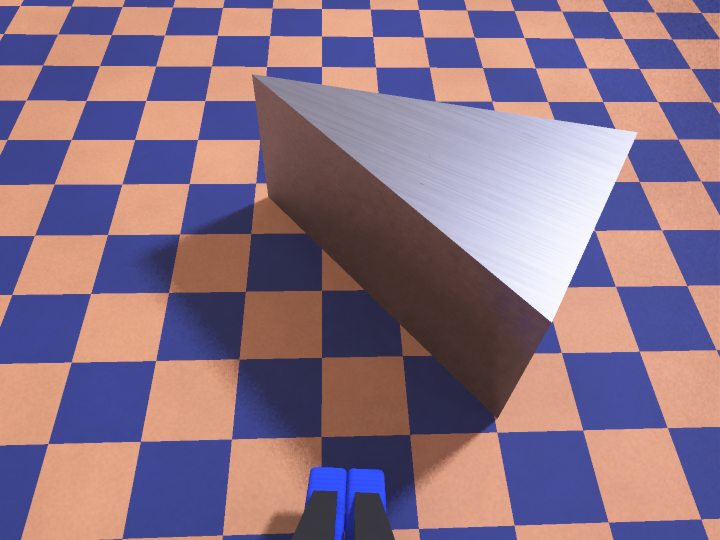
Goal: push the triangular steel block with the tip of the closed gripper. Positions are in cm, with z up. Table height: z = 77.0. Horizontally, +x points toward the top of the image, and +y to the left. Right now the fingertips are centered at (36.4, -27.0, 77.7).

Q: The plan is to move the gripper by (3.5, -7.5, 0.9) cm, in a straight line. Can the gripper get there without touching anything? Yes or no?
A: No

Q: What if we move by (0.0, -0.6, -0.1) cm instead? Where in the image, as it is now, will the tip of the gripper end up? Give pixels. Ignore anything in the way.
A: (376, 485)
